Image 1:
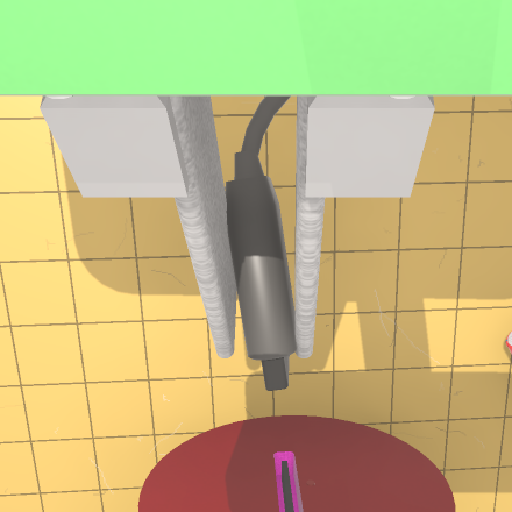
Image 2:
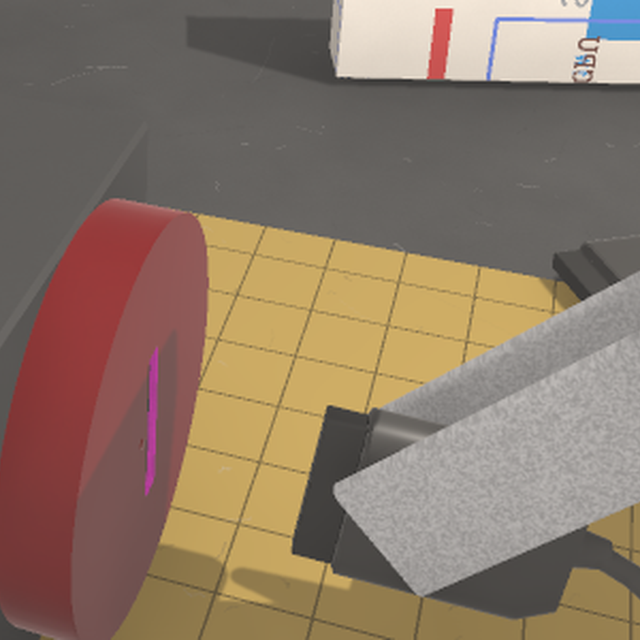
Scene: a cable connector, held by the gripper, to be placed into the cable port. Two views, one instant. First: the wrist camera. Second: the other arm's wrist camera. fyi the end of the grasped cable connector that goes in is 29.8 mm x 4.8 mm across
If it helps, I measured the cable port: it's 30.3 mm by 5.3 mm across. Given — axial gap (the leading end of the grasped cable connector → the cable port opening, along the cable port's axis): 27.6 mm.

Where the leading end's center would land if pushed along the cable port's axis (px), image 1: (278, 471)
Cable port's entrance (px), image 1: (288, 484)
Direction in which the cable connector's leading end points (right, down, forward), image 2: [-0.97, -0.21, 0.13]
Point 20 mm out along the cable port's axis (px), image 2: (264, 451)
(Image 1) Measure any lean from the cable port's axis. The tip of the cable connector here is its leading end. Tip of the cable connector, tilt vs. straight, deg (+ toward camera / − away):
7°
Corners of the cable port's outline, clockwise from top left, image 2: (158, 343), (154, 479), (145, 499), (148, 362)
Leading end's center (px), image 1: (278, 370)
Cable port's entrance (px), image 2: (151, 422)
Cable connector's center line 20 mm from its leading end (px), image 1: (266, 286)
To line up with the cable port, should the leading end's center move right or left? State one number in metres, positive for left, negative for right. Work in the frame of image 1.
-0.0023
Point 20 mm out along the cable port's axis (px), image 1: (288, 410)
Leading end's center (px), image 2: (308, 480)
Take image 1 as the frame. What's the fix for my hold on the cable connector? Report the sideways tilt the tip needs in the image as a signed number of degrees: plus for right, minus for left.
-9°
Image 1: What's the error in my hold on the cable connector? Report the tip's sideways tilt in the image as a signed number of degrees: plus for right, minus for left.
9°
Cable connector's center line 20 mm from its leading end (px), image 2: (426, 509)
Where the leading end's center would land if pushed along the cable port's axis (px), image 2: (154, 441)
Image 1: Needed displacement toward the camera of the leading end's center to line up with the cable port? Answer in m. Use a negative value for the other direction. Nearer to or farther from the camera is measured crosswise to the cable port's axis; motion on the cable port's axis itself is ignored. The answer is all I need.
0.0056
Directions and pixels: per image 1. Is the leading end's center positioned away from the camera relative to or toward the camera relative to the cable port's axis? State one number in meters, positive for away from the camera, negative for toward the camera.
0.0056
